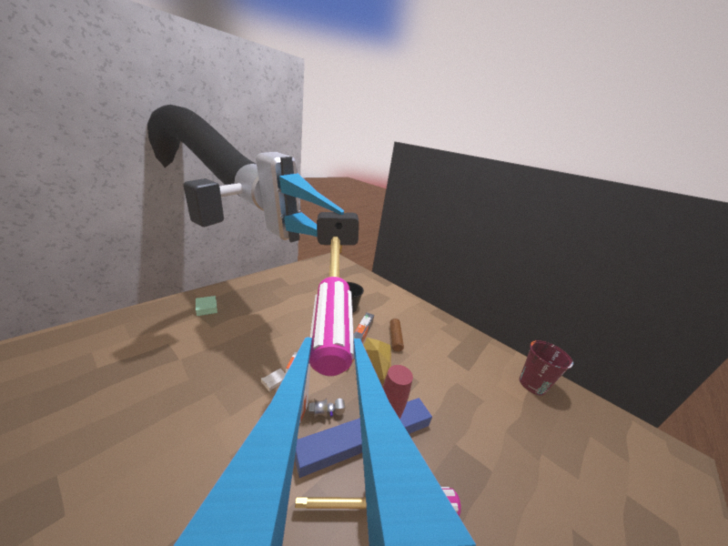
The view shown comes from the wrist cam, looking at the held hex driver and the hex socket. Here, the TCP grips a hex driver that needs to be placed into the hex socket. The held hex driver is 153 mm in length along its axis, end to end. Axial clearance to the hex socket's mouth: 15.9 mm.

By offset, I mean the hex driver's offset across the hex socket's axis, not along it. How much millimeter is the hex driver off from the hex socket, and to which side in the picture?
3 mm to the left
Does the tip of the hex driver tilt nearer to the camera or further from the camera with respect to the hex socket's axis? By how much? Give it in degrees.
0°
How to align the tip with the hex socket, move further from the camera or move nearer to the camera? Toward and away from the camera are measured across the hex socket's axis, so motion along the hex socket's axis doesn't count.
Nearer
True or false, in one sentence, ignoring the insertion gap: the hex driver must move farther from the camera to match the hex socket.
False, it must not move farther from the camera.
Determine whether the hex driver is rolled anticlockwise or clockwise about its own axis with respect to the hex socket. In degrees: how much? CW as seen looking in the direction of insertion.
Can't tell exactly from this view: probably between 25° clockwise and 6° anticlockwise. I'd look again from closer, or from another side.
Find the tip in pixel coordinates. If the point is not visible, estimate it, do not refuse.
(335, 240)
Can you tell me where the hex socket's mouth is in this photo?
(338, 225)
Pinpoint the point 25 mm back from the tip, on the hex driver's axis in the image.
(335, 252)
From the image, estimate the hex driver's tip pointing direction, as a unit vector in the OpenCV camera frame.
[-0.07, -0.54, 0.84]
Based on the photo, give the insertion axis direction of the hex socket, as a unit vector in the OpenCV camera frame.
[-0.07, -0.54, 0.84]
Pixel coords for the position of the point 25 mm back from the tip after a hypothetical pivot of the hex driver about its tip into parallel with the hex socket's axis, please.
(335, 252)
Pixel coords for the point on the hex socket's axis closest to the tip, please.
(338, 232)
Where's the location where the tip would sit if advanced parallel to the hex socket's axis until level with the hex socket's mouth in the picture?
(335, 233)
